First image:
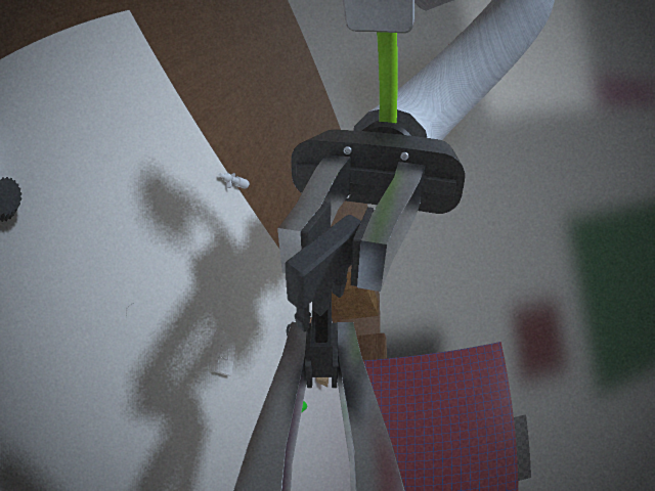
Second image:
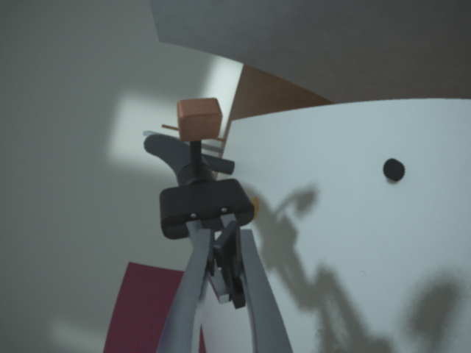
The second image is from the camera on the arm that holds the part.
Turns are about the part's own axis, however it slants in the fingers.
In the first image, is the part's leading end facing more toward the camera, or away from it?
Away
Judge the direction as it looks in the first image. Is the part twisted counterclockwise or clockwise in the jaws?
Clockwise
